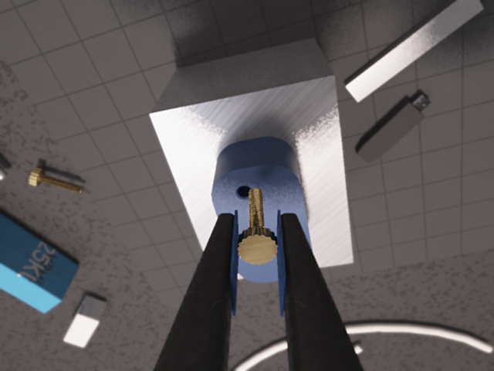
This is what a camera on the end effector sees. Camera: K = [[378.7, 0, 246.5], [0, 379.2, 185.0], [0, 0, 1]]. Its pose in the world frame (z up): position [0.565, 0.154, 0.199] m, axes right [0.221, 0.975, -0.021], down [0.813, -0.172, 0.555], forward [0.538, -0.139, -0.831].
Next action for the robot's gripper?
Move the gripped screw 0.004 m left and 0.004 m away from the camera. Then guide it straight in.
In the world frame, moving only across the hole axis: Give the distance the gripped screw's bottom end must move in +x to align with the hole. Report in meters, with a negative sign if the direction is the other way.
+0.003
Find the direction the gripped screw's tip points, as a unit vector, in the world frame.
[-0.01, -0.02, -1.00]
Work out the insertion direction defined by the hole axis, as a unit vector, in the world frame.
[0.00, 0.00, -1.00]
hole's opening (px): (244, 192)
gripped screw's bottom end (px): (255, 193)
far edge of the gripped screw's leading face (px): (255, 198)
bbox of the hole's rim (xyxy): [237, 186, 251, 198]
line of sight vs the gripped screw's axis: 35°
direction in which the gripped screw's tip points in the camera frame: [0.00, -0.56, 0.83]
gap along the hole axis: 0.006 m
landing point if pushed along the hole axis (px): (255, 183)
